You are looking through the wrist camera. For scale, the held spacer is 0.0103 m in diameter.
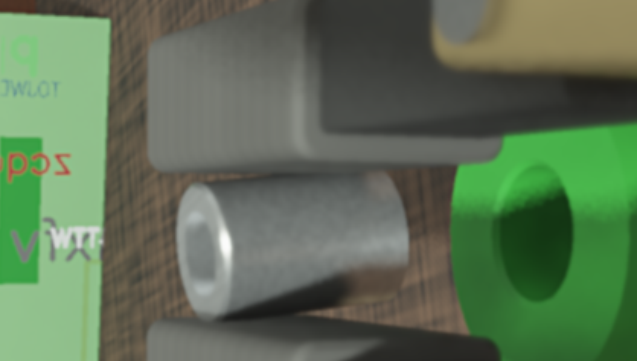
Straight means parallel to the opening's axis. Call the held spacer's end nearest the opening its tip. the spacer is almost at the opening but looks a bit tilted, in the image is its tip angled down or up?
its tip is angled up.
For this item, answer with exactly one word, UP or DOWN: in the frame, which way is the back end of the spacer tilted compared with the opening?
DOWN
